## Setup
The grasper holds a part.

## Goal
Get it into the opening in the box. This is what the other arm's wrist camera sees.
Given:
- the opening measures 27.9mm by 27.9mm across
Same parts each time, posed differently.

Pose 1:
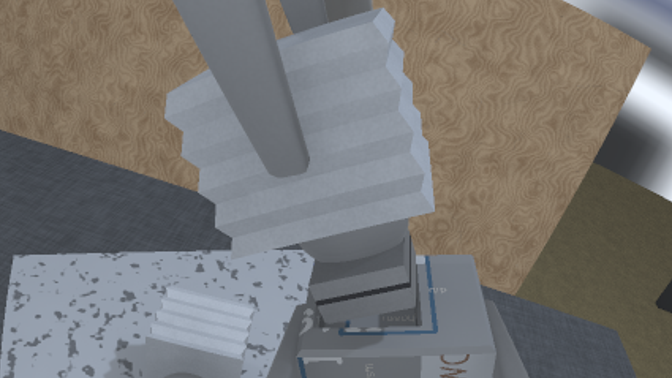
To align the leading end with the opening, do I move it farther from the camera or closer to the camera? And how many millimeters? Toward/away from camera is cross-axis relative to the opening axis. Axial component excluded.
farther, 3.4 mm
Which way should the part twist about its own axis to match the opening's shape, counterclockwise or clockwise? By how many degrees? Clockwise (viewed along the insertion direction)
counterclockwise, 2°
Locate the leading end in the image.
(373, 289)

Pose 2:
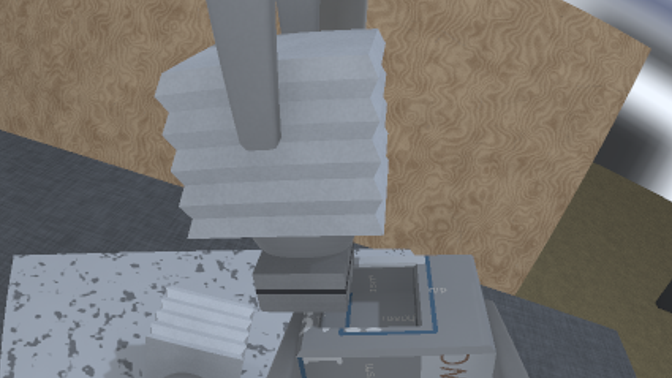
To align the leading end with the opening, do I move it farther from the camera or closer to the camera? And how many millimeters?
closer, 5.7 mm
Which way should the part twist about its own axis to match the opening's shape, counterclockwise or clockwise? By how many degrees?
counterclockwise, 2°
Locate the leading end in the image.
(310, 286)
